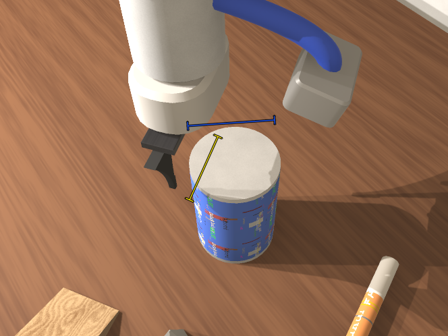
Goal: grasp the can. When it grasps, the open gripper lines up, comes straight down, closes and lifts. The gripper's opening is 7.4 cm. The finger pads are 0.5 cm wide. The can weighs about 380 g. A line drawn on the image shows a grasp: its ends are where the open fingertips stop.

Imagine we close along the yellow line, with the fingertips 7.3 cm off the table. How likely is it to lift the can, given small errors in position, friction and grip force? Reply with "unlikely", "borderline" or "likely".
unlikely
